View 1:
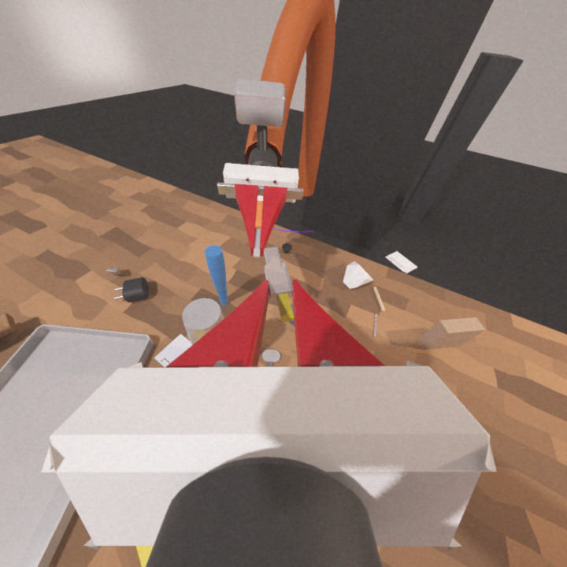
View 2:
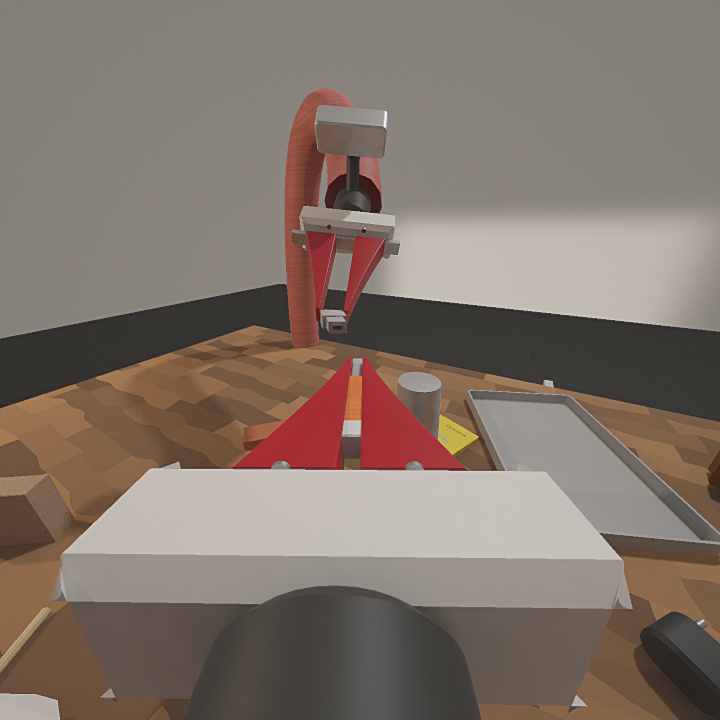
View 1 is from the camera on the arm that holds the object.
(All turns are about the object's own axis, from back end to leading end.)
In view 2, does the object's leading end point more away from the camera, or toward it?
toward
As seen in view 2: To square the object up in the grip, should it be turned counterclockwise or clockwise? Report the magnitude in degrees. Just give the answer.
5 deg clockwise
